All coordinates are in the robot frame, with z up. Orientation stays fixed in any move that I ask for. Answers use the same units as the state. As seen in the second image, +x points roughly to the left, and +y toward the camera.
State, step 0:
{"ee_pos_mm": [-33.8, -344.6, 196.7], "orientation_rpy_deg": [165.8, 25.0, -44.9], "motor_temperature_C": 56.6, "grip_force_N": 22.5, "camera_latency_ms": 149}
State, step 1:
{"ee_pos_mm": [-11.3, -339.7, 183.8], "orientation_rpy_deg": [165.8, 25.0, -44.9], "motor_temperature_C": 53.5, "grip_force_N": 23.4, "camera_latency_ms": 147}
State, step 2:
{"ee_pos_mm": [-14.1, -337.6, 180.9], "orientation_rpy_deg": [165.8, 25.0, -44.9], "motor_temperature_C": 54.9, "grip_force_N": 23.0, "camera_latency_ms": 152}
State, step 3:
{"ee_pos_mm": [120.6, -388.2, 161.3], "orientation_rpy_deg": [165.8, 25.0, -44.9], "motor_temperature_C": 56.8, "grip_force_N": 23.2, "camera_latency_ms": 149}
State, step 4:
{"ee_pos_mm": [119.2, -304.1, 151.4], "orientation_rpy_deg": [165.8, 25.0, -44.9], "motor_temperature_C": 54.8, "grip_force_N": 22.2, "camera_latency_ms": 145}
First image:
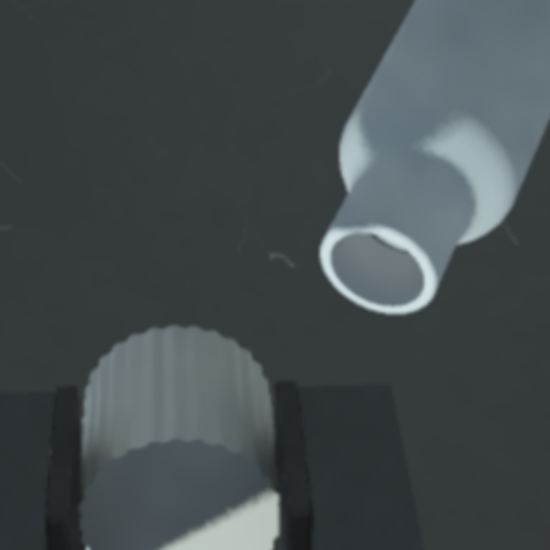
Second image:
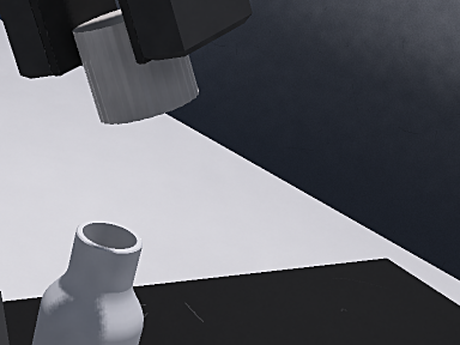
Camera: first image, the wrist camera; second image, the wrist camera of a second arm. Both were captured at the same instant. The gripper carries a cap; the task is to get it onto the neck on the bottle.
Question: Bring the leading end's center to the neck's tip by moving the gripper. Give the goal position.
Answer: [118.8, -320.3, 112.2]
